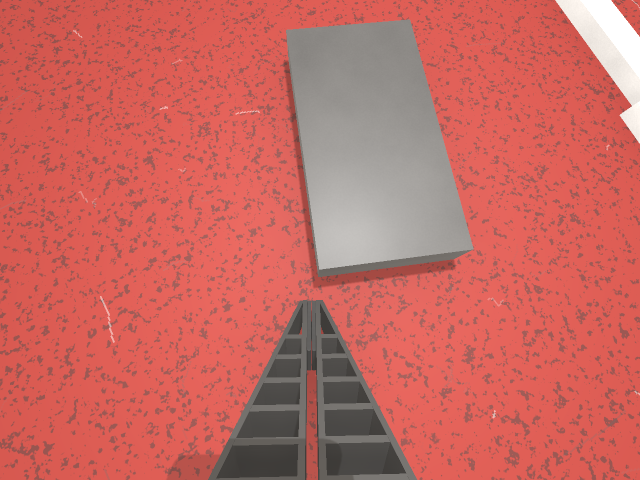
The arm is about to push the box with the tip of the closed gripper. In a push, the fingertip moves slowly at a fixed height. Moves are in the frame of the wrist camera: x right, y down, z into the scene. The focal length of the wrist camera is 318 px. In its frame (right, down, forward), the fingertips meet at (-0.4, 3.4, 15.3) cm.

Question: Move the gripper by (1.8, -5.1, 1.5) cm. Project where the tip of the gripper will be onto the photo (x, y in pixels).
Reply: (346, 206)

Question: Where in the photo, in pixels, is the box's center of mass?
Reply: (366, 140)

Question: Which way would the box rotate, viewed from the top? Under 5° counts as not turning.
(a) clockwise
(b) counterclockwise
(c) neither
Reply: c

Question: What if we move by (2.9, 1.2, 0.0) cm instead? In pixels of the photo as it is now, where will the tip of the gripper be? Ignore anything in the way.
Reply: (371, 334)

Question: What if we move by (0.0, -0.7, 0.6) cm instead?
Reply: (311, 294)

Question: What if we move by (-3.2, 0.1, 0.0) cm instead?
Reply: (244, 313)
